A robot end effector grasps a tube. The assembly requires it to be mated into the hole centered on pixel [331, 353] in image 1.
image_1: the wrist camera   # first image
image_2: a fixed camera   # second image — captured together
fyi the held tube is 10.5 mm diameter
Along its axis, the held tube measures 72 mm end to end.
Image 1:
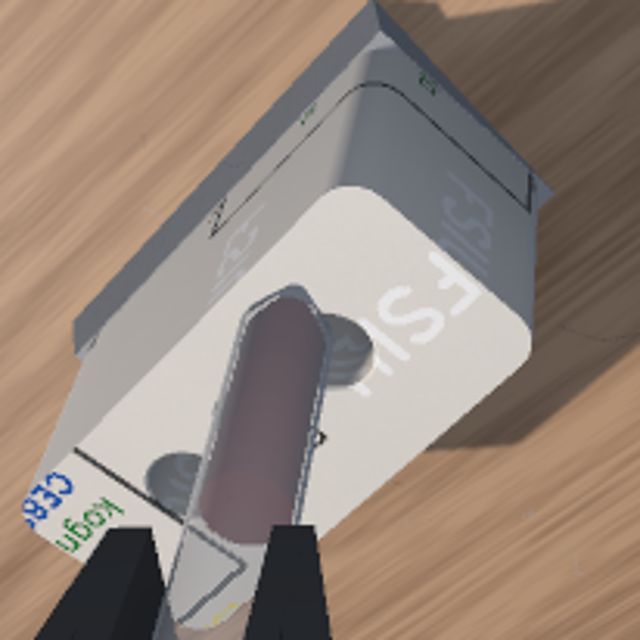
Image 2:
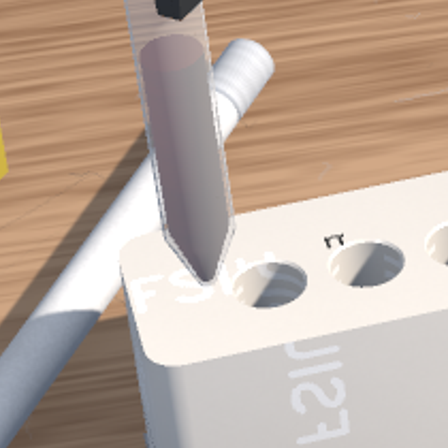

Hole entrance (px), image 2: (268, 283)
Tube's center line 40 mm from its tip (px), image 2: (171, 55)
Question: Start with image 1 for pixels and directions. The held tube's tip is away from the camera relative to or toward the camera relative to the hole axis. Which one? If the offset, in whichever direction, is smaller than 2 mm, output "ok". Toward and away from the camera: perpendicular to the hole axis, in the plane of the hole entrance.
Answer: Toward
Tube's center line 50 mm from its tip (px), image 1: (231, 574)
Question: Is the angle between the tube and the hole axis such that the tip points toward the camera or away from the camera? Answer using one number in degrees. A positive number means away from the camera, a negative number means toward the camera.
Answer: 0
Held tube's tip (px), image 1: (296, 293)
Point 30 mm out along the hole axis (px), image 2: (248, 123)
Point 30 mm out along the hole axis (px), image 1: (300, 496)
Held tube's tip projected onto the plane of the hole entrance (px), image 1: (309, 241)
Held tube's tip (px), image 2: (207, 281)
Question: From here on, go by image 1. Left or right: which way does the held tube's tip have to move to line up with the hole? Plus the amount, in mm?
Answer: Right, 6 mm
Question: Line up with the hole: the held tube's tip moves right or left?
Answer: Right
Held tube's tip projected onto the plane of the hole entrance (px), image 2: (216, 346)
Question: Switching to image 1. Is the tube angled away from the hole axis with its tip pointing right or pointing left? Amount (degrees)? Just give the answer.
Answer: Left, 1°
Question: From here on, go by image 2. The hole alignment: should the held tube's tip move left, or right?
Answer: Right
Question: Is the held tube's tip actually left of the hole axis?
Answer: Yes
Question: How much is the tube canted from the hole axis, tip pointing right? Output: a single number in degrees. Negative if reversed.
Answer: +1
